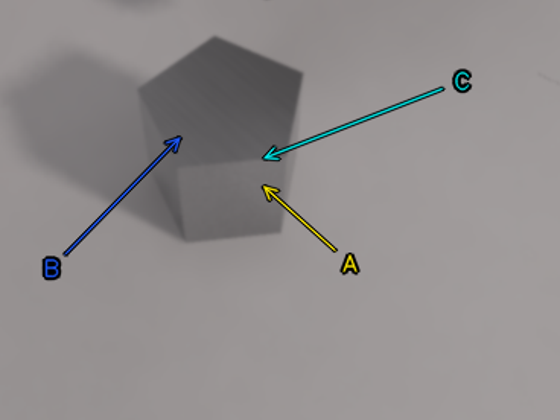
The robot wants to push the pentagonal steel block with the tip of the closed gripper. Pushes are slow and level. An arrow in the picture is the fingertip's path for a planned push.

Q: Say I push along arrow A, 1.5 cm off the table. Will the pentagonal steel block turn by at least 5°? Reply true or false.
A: false
